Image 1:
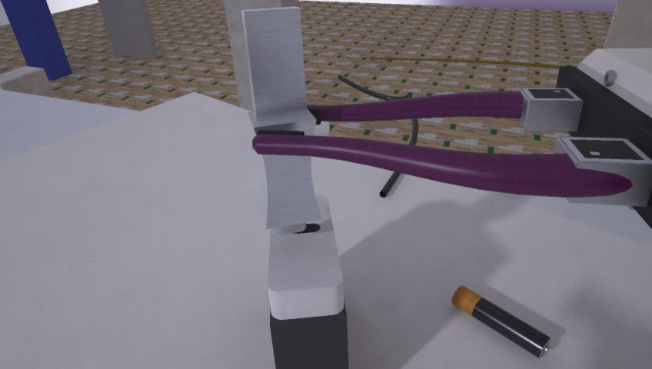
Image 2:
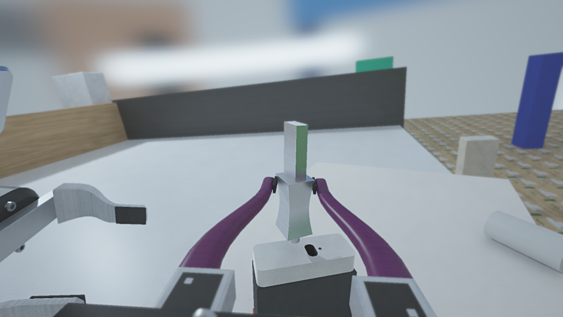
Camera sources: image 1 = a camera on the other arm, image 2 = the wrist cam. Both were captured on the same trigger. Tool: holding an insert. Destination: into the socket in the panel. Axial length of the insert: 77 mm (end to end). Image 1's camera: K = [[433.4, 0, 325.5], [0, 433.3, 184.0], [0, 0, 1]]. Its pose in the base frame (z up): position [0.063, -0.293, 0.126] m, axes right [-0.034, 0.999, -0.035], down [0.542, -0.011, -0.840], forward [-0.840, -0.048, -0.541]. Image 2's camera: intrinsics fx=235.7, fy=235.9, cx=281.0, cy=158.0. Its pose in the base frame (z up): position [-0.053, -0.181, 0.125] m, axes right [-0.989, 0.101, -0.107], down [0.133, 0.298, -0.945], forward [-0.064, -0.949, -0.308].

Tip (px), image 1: [291, 229]
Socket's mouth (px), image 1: [304, 228]
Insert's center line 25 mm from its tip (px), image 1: [285, 168]
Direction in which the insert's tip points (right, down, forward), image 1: [0.05, 0.90, 0.44]
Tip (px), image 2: [293, 238]
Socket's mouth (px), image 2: [311, 250]
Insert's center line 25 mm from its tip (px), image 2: [293, 205]
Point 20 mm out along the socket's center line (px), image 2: [312, 223]
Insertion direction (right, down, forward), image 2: [0.00, 0.96, 0.29]
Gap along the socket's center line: 7 mm
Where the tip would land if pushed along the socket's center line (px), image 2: [292, 247]
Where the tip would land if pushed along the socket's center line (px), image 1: [292, 244]
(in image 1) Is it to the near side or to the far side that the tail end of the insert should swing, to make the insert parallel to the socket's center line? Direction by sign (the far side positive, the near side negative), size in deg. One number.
0
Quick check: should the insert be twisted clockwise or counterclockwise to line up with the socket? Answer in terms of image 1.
clockwise
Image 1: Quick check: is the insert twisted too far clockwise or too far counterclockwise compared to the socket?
counterclockwise
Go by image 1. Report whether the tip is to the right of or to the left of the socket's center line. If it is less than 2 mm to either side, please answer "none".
Left
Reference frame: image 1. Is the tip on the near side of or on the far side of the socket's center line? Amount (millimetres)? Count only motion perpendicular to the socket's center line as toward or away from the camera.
11 mm to the near side
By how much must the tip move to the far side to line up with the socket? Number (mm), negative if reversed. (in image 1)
11
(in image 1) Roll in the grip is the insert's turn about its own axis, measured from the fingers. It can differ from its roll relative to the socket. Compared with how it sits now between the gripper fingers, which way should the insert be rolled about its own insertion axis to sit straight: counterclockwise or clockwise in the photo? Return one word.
clockwise
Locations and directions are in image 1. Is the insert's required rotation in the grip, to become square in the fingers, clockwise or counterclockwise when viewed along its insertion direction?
Clockwise
